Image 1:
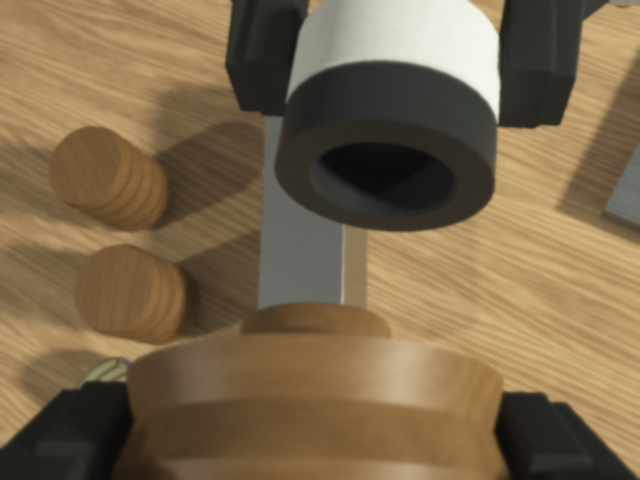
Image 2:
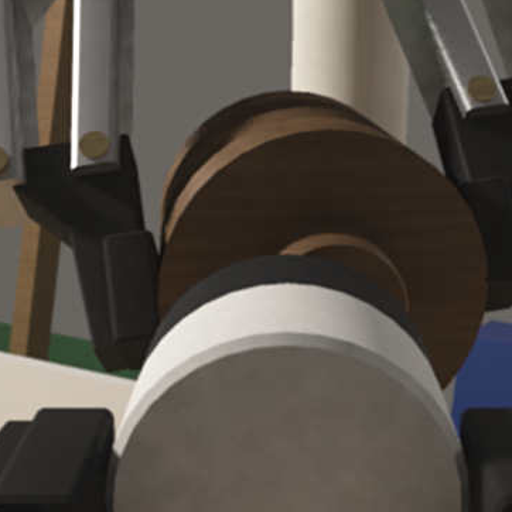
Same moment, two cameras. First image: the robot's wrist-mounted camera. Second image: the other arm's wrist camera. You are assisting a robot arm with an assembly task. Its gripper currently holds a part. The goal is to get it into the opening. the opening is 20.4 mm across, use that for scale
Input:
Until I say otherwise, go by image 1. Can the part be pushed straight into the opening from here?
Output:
Not yet. Swing the part's rear end 7 degrees to the left, pivoting on its leading end. Move the part 6.5 mm to the right. Then push it straight in.
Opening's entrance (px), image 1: (382, 183)
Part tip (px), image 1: (315, 326)
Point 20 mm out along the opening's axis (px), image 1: (366, 312)
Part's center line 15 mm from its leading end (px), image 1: (312, 442)
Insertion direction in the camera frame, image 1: [0.14, -0.90, 0.41]
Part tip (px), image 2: (335, 313)
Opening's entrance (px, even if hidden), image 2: (287, 392)
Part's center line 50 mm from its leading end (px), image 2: (290, 222)
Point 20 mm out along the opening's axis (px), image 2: (287, 328)
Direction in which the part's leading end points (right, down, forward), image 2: [0.12, 0.24, -0.96]
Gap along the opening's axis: 23.0 mm
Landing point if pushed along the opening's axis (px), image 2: (345, 384)
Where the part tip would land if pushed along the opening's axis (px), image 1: (337, 177)
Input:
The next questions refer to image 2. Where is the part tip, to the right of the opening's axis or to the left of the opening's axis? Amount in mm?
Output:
Right, 6.5 mm
